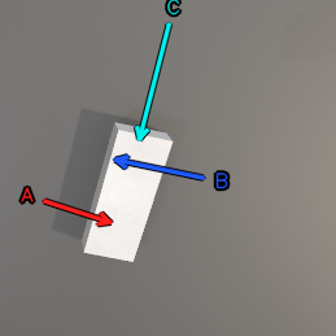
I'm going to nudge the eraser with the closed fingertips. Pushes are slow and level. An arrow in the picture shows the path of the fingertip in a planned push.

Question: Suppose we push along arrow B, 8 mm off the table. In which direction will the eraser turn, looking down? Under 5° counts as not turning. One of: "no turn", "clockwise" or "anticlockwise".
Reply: anticlockwise
